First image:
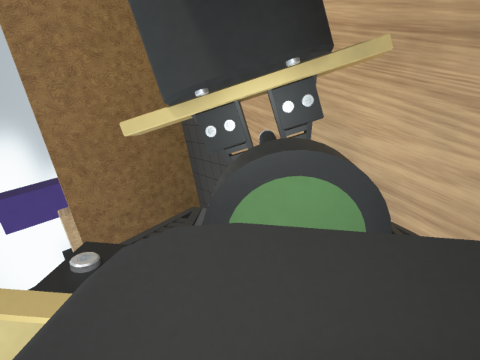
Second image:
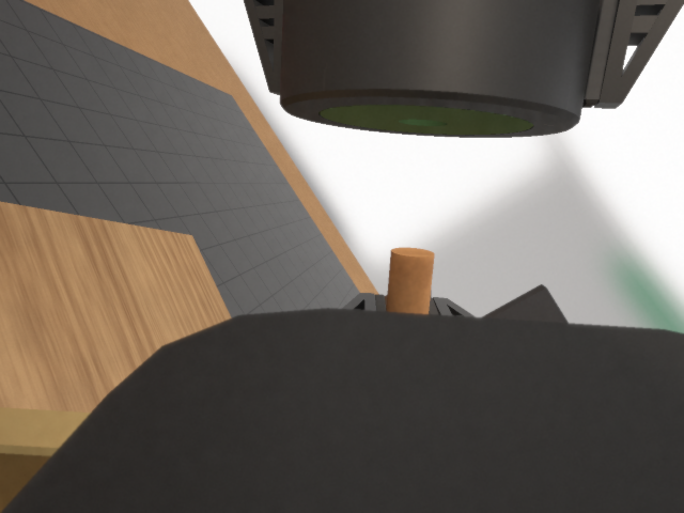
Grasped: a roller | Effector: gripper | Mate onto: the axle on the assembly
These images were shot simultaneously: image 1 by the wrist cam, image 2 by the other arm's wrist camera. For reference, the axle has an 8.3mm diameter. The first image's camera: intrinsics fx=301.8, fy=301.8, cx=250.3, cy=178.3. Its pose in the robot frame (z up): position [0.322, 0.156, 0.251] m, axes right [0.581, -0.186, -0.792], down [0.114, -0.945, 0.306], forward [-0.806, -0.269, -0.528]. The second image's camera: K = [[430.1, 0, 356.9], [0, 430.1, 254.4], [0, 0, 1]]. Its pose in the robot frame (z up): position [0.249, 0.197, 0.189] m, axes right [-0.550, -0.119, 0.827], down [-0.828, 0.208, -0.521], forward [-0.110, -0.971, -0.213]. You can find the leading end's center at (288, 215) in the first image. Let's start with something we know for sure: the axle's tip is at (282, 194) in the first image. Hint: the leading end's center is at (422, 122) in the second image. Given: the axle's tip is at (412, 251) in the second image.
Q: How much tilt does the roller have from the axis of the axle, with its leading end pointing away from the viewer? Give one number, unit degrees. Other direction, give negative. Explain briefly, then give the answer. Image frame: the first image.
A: Leading end at (288, 215)
10 mm back along its center line: (292, 230)
If it were straight, that would be at (292, 229)
The difference has a component of 1.0 px away from the viewer
At about 3.21 px/mm, that's 1.0 / 3.21 = 0.3 mm
Its rear end leans asin(0.3 / 10) = 2° that way, so its leading end points toward the viewer
So: -2
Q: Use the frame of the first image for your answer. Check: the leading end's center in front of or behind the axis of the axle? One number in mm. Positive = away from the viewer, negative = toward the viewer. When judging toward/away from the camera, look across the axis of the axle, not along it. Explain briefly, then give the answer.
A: The first image: leading end at (288, 215), axle at (282, 194)
The second image: leading end at (422, 122), axle at (412, 251)
Let g be the gap along the axis, d the offset away from the first image's camera, and s the offset to the right in the first image
s ≈ 0.4 mm
In the first image it looks 7.1 mm out along the axis: 0.33 g + 0.94 d = 7.1
In the second image it looks 22.8 mm out along the axis: 0.98 g + 0.2 d - 0.02 s = 22.8
Solving: g = 23.4 mm, d = -0.7 mm
So: -0.7
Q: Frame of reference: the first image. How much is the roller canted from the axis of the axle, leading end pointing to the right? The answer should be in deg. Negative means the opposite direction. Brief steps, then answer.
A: Leading end at (288, 215)
10 mm back along its center line: (292, 230)
If it were straight, that would be at (292, 229)
The difference has a component of 0.5 px to the left
At about 3.53 px/mm, that's 0.5 / 3.53 = 0.1 mm
Its rear end leans asin(0.1 / 10) = 1° that way, so its leading end points to the right
So: 1
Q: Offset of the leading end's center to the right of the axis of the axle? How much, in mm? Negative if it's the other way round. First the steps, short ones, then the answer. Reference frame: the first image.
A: Leading end at (288, 215), axle at (282, 194)
Gap along the axis ≈ 23.5 mm
Pushed straight on, it lands at (282, 191)
Its miss has a component of 1.0 px to the right
Scale that way ≈ 2.56 px/mm
Offset = 1.0 / 2.56 = 0.4 mm
So: 0.4
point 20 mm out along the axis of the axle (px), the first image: (287, 213)
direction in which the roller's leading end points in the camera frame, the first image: [0.02, -0.31, 0.95]
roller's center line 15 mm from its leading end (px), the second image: (431, 31)
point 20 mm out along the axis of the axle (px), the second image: (422, 143)
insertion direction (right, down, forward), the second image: [-0.06, 0.97, 0.22]
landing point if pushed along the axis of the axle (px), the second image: (411, 252)
